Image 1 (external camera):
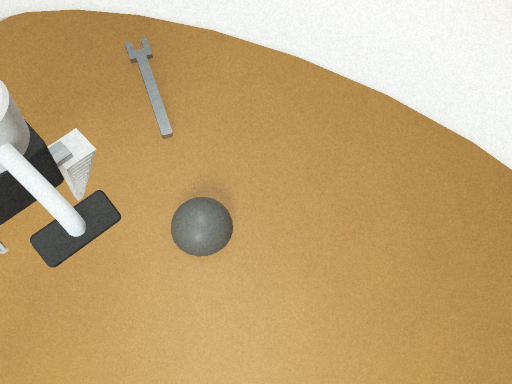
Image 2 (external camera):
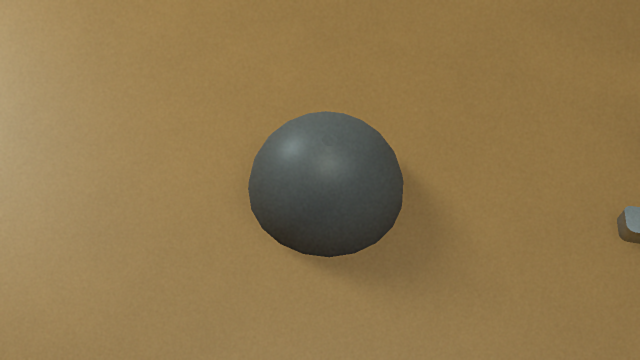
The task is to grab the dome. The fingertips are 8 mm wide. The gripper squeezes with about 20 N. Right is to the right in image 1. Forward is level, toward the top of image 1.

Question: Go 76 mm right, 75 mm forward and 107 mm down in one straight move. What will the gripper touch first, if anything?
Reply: The table
